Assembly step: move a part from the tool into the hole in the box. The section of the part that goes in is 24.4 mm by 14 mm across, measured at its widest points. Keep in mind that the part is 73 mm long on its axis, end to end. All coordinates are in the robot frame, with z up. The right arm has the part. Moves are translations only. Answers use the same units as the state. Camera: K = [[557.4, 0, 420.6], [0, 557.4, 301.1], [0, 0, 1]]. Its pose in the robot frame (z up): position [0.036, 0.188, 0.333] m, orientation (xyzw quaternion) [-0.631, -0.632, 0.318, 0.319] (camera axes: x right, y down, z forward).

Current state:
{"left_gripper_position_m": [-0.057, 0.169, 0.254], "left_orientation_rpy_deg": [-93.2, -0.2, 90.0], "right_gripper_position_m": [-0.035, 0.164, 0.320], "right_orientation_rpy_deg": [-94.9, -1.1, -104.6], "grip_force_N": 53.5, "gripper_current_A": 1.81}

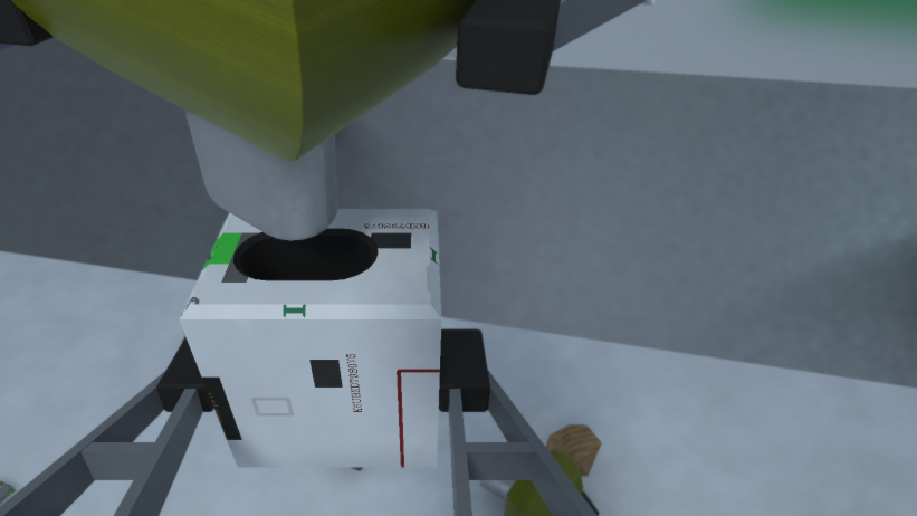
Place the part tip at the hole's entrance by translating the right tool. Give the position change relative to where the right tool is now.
[-0.002, 0.004, -0.012]

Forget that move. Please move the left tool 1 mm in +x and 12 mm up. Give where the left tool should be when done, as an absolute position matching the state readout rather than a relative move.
[-0.056, 0.169, 0.266]
